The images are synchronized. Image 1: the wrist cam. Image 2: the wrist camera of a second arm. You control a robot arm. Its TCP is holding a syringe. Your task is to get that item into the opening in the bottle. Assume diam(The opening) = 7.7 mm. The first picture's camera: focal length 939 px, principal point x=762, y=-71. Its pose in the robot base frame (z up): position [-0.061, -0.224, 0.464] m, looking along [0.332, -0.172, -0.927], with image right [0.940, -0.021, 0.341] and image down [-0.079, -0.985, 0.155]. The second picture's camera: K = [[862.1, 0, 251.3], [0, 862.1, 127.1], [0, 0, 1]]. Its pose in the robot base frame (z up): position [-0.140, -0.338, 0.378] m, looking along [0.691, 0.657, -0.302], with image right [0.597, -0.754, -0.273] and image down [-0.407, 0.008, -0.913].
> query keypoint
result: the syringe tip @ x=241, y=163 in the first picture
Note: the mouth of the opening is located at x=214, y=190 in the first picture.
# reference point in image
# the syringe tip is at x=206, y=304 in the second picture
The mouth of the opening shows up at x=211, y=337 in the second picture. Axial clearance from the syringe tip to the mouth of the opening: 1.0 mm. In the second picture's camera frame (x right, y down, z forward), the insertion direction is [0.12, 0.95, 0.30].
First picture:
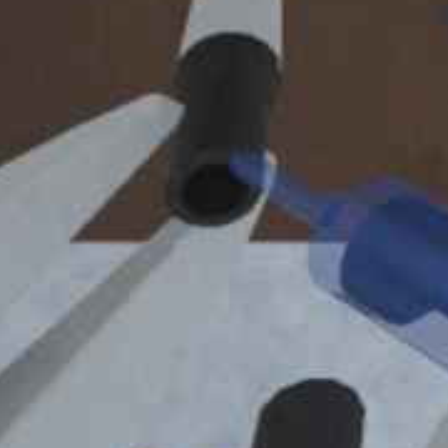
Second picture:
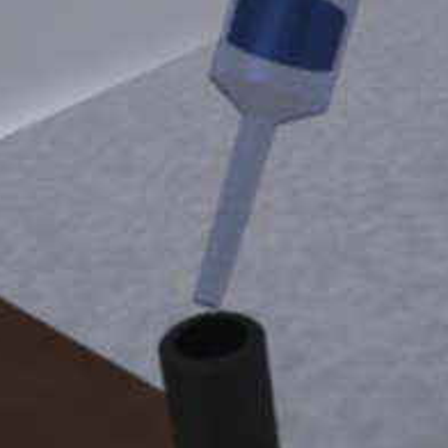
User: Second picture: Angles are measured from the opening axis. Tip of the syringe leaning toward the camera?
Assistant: Yes
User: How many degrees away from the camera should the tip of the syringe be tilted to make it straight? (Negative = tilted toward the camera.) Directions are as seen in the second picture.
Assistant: 22°
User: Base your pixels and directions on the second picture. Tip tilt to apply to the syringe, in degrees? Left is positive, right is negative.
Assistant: -25°
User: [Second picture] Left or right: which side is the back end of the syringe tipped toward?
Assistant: Right
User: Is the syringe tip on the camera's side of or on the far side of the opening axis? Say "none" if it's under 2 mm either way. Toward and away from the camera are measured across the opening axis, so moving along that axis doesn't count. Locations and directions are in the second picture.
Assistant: Far side
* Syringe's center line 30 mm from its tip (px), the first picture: x=396, y=254
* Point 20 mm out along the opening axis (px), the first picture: x=203, y=280
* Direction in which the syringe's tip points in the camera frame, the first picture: [-0.85, -0.22, 0.48]
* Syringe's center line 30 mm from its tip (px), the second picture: x=282, y=42
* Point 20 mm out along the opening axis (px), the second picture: x=184, y=155
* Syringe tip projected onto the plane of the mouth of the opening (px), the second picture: x=207, y=313
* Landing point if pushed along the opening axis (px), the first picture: x=242, y=159
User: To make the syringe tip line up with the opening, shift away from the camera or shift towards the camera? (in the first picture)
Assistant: Away
